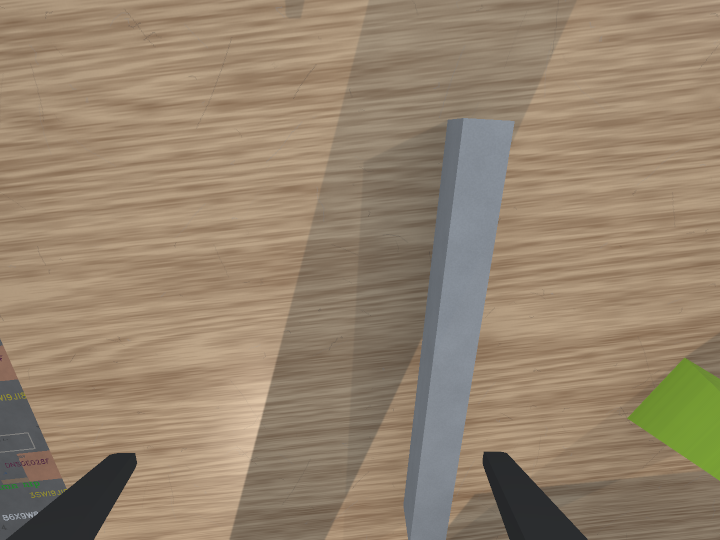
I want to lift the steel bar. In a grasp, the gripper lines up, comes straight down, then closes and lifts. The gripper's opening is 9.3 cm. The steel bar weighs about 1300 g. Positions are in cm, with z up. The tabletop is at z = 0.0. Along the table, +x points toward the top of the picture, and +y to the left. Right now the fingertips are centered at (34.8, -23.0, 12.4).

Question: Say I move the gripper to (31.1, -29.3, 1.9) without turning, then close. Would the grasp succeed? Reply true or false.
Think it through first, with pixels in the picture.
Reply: Open fingertips: (360, 363) and (531, 363)
Their height above the table: 1.9 cm
Way in: clear.
The fingers overlap it by 1.1 cm from their tips.
Width at the pads: 2.1 cm
Once gripped, the pads press on it head-on.
Weight: about 1300 g
Center of mass: (445, 358), 0.1 cm horizontally from the middle of where it's gripped
The pads can hold that.
Answer: true

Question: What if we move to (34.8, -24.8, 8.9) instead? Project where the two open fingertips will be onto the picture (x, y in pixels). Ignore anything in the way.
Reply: (236, 380) and (501, 381)

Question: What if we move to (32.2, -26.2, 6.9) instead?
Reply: (288, 407) and (511, 407)

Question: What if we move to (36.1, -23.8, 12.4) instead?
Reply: (158, 417) and (517, 417)
